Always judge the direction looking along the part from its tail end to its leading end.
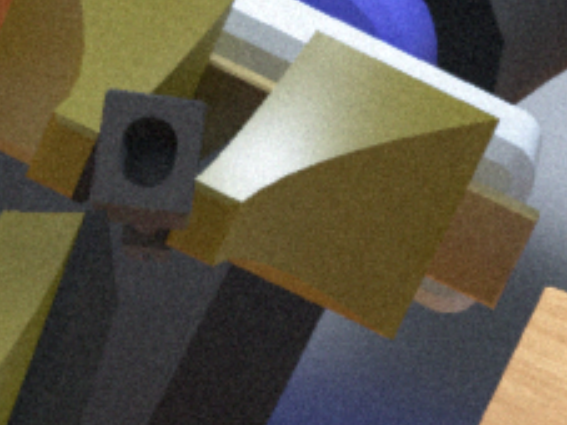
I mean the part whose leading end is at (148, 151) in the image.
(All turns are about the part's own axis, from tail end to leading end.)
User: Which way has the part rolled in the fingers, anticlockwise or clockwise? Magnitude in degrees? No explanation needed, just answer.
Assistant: clockwise, 19°
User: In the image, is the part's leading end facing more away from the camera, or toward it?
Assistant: toward
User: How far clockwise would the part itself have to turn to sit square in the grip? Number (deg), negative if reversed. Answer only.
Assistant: -19
